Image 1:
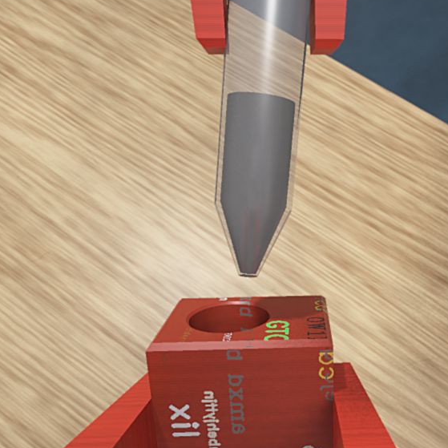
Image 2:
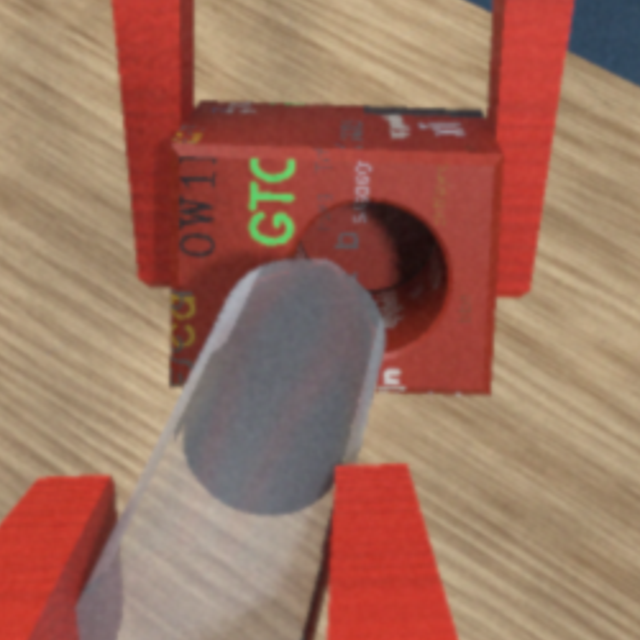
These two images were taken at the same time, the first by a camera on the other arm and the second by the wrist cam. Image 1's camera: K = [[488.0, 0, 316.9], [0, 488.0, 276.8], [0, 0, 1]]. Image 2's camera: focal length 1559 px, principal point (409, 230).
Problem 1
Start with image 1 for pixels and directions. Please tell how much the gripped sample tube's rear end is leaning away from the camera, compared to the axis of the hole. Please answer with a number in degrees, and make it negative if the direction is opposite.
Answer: 8
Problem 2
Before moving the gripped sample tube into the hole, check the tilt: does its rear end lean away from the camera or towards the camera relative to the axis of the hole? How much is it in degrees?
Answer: 8° away
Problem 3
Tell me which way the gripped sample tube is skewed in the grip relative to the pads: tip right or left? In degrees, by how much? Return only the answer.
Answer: 7° left
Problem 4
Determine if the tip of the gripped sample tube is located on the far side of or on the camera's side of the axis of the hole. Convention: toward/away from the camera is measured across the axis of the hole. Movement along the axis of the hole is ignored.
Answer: camera's side
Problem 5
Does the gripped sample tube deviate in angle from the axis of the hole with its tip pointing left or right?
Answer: left
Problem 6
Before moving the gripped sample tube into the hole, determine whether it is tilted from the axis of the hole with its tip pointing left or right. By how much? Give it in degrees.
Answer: 8° left
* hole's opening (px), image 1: (229, 315)
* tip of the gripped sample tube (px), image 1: (247, 275)
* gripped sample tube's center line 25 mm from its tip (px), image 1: (255, 175)
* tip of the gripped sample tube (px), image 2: (323, 277)
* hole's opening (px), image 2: (368, 280)
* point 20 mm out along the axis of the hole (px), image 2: (369, 323)
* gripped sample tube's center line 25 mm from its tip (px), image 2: (291, 366)
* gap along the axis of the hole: 12 mm
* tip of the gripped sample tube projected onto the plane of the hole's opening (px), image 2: (325, 254)
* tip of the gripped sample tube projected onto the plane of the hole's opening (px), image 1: (250, 320)
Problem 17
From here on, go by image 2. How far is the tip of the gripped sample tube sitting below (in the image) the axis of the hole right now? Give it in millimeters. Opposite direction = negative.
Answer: -4
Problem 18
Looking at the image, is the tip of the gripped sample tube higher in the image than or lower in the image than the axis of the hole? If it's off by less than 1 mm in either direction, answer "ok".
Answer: higher
